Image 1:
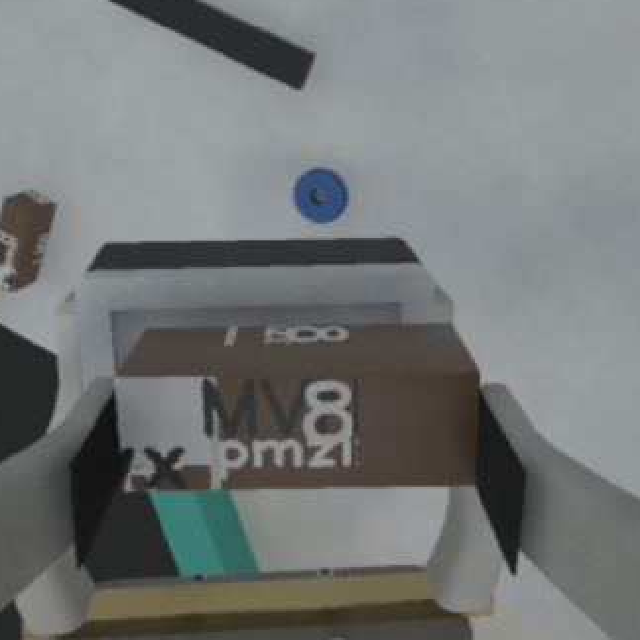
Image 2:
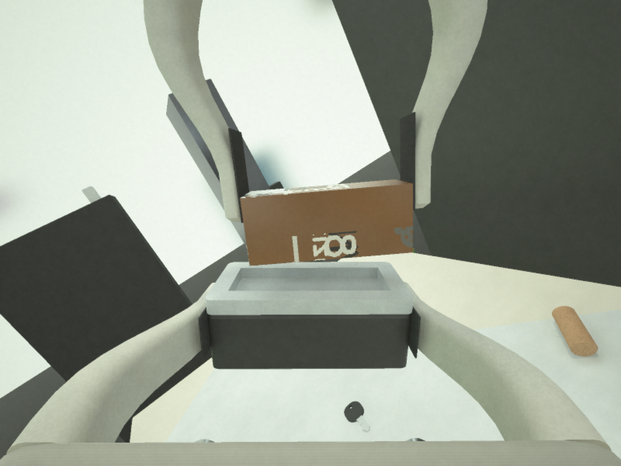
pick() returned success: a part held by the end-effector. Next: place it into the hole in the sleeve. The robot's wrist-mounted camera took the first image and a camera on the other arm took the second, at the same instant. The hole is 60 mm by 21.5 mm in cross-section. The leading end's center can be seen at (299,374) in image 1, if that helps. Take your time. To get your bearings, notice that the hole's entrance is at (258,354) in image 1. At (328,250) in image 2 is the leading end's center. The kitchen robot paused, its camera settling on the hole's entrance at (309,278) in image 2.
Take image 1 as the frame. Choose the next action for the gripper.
Tilt the part's tail end 4° right and 2° farther from the camera, pivoting on its leading end. Move the part 8 mm left. Then push it straight in.

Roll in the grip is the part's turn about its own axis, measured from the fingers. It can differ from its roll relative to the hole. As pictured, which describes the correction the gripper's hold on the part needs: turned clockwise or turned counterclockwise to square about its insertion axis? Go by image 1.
It needs to be turned clockwise.
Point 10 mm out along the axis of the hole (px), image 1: (260,374)
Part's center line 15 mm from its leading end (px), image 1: (298,407)
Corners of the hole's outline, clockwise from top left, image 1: (110,310), (402,302), (398,395), (117,405)
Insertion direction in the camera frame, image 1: [-0.07, -0.28, 0.96]
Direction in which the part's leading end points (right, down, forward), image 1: [0.00, -0.25, 0.97]
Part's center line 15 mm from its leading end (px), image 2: (326,213)
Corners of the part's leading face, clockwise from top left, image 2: (258,249), (395,238), (412,252), (249,266)
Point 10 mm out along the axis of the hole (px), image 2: (309,254)
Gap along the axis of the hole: 11 mm
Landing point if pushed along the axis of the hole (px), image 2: (328,277)
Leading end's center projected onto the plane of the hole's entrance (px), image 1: (295,351)
